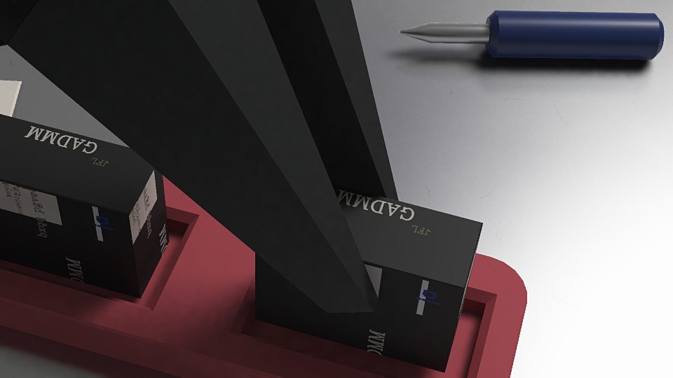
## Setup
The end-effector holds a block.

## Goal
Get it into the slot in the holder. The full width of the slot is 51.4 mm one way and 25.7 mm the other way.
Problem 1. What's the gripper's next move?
It's lined up and straight, so slide it straight in.
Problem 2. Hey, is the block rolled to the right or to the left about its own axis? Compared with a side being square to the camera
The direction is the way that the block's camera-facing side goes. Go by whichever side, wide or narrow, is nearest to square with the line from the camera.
left
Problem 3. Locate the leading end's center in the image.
(359, 314)
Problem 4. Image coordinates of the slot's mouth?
(365, 313)
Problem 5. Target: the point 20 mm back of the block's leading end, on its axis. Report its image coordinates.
(366, 261)
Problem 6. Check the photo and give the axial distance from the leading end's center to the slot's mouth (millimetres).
1.9
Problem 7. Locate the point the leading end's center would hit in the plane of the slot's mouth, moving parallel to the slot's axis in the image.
(359, 319)
